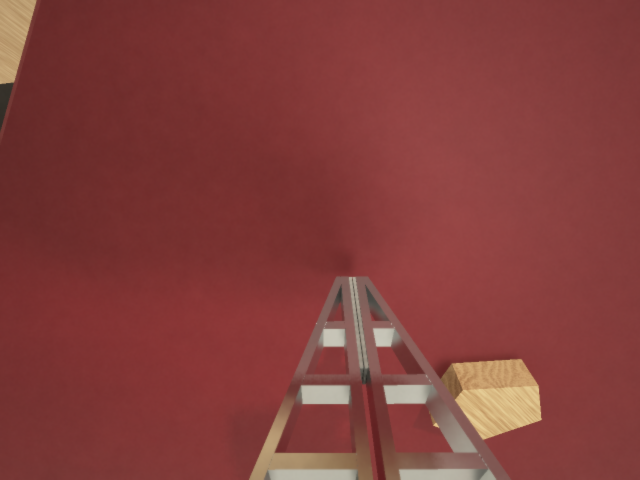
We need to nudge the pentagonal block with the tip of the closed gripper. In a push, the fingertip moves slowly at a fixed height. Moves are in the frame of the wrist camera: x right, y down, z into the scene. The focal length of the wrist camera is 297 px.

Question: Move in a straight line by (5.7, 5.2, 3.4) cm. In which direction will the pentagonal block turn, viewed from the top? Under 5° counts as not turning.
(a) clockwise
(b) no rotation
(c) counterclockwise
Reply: b
